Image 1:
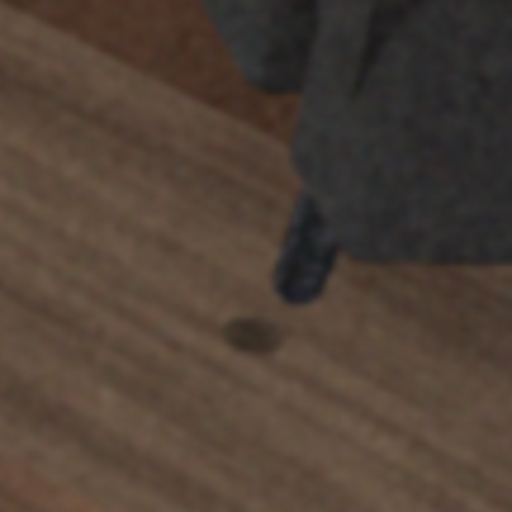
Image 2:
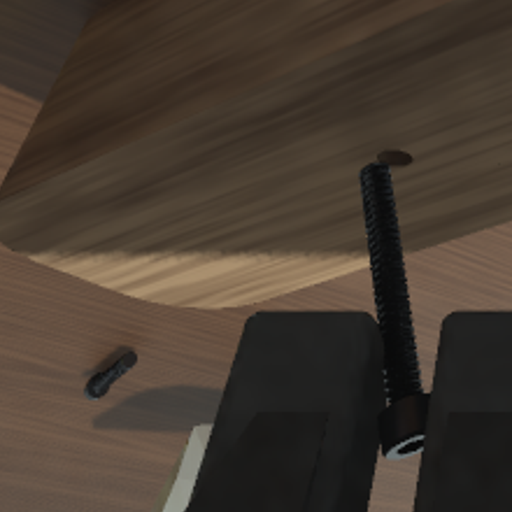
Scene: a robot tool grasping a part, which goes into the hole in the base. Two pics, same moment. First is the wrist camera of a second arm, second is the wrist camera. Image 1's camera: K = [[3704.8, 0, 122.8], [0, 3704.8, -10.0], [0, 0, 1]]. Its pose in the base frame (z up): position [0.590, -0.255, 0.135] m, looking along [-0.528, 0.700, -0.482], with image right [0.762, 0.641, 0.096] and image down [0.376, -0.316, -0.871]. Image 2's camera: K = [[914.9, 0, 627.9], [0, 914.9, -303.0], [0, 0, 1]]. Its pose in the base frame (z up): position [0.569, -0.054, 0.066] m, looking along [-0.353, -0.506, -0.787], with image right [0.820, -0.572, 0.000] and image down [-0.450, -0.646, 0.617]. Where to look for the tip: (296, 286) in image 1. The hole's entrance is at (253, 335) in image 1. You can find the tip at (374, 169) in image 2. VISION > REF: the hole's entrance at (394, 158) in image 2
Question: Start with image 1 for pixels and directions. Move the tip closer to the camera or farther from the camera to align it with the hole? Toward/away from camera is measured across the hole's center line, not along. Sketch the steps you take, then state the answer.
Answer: Image 1: tip at (296, 286), hole at (253, 335)
Image 2: tip at (374, 169), hole at (394, 158)
Let g be the gap along the axis, d the offset away from image 1's camera, and s the offset to the right in image 1
s ≈ 2.0 mm
In image 1 it looks 3.0 mm out along the axis: 0.83 g + 0.56 d = 3.0
In image 2 it looks -1.7 mm across the axis (right is positive): -0.99 d + 0.13 s = -1.7
Solving: g = 2.3 mm, d = 2.0 mm
Answer: closer
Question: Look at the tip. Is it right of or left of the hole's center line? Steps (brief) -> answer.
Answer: Tip at (296, 286), hole at (253, 335)
Gap along the axis ≈ 2.2 mm
Pushed straight in, it lands at (292, 320)
Its miss has a component of 36.3 px right
Scale that way ≈ 18.41 px/mm
Offset = 36.3 / 18.41 = 2.0 mm
Answer: right
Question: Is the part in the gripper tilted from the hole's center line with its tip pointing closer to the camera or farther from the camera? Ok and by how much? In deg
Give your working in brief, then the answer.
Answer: If it were straight, the part would be seen about 57° from end-on
It's seen about 39° from end-on
Its back end leans 57 - 39 = 18° closer to the camera, so its tip points farther from the camera
Answer: 18° farther
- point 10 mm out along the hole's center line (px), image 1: (274, 178)
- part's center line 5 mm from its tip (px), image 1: (316, 230)
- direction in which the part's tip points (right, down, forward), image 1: [-0.17, 0.65, 0.74]
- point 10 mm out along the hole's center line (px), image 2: (372, 269)
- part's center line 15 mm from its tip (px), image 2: (398, 342)
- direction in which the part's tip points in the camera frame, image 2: [-0.34, -0.59, 0.74]
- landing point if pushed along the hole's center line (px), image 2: (379, 145)
